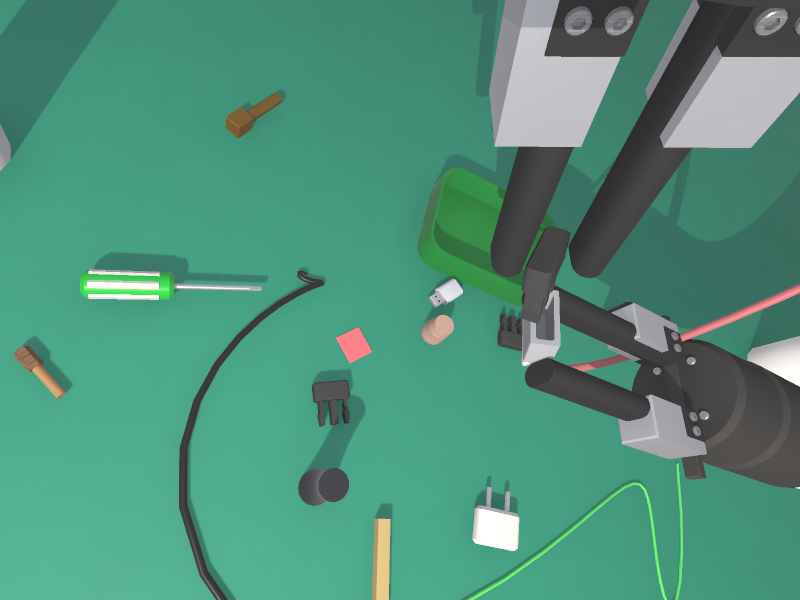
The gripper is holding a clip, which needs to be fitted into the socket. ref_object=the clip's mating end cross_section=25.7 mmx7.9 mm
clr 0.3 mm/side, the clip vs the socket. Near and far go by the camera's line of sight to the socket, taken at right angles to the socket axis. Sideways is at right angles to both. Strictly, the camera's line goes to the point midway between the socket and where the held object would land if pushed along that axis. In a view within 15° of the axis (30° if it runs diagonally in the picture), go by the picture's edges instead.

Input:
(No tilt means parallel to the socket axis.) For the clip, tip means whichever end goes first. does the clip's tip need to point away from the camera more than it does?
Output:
yes

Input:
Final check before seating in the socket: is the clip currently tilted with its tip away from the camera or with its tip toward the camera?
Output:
It is tilted with its tip 6° toward the camera.

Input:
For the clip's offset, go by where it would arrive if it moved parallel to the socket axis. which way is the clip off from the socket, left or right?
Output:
left

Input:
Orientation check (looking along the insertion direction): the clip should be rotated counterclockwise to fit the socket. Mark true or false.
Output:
True

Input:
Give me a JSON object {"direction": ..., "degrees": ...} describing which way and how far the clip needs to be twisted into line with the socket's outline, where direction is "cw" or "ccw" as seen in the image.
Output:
{"direction": "ccw", "degrees": 19}

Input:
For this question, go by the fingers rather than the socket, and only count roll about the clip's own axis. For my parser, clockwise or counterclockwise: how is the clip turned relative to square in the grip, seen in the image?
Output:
clockwise

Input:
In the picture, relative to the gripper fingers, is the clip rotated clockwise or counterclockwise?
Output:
It's rotated clockwise.

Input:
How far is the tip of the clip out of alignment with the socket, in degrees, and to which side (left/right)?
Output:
5 degrees, right

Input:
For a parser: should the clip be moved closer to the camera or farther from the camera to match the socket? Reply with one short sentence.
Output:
It should be moved farther from the camera.

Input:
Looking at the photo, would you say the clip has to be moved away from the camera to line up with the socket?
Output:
Yes

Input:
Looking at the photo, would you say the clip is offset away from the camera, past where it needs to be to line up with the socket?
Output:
No
